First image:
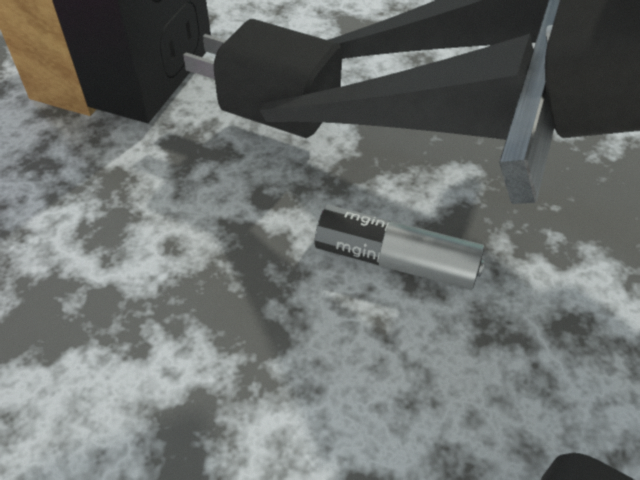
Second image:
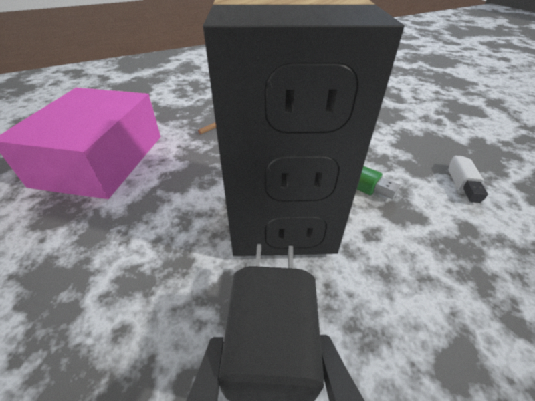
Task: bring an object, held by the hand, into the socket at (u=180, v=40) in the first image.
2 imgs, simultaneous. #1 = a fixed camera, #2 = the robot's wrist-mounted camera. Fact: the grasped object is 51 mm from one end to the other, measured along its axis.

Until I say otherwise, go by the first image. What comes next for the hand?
Tilt the object's back end 3° toward the top of the picture and 3° to the far side, pivoting on its tip. Move the object 3 mm toward the top of the picture and 11 mm to the far side. Then slide it straight in.

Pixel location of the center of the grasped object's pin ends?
[194, 51]

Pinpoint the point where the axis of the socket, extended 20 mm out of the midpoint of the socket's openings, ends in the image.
[229, 51]

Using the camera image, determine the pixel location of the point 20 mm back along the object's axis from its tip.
[244, 67]

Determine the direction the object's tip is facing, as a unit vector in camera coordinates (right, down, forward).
[-0.90, -0.34, 0.26]

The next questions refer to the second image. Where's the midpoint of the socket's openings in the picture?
[295, 233]

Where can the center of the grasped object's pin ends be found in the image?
[274, 249]

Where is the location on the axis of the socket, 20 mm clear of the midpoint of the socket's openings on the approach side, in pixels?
[300, 272]

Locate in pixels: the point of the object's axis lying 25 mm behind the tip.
[272, 307]

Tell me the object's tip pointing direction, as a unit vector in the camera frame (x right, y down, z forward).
[0.04, -0.69, 0.72]

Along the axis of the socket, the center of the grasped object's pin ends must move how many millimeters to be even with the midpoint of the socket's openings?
12 mm

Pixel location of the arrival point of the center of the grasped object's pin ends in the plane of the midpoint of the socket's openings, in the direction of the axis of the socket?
[273, 227]

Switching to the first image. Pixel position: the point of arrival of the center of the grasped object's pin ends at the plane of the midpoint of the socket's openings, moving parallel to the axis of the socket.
[165, 44]
